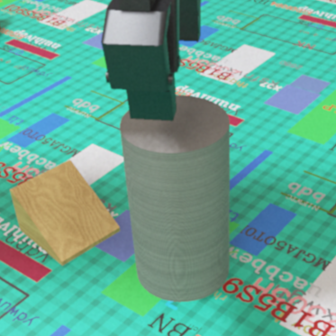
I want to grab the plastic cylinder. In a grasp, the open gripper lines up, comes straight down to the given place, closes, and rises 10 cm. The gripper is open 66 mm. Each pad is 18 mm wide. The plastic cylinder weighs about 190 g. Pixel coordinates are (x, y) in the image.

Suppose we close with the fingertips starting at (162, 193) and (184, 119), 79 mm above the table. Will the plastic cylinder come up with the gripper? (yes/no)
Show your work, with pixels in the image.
Way in: clear.
The fingers overlap it by 19 mm from their tips.
Width at the pads: 52 mm
Once gripped, the pads press on it head-on.
Weight: about 190 g
Center of mass: (179, 201), 2 mm horizontally from the middle of where it's gripped
The pads can hold that.
Answer: yes
